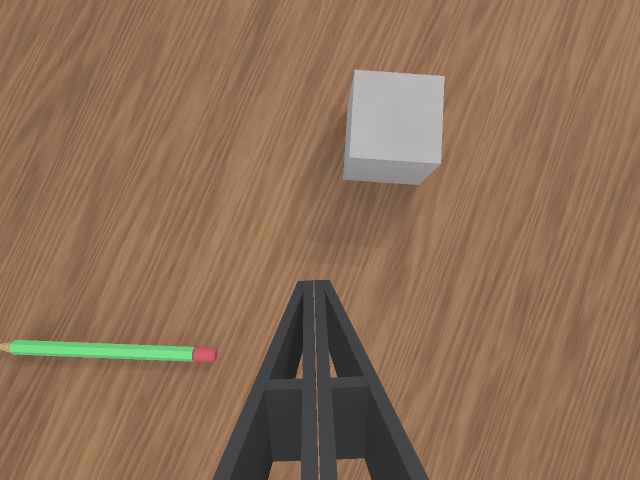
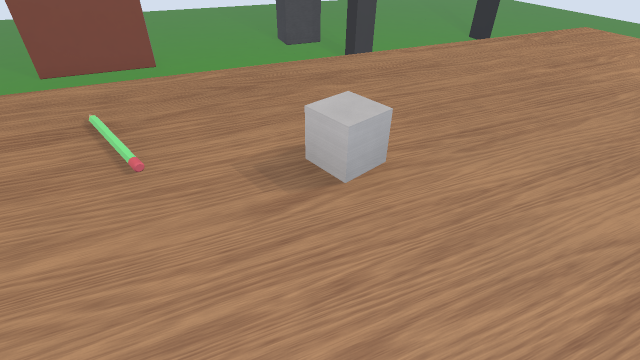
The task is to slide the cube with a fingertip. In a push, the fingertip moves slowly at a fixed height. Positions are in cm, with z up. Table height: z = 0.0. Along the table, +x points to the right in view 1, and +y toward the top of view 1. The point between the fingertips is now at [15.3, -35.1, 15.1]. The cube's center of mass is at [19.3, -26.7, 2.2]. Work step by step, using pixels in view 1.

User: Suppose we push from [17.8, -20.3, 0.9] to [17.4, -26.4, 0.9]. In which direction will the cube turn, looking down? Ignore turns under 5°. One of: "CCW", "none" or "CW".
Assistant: Center of mass: [389, 132]
Path: [358, 32] to [351, 135]
Looking along the push, its line passes 1.9 cm right of the center of mass.
Pushing on the right turns it counterclockwise.
Answer: CCW
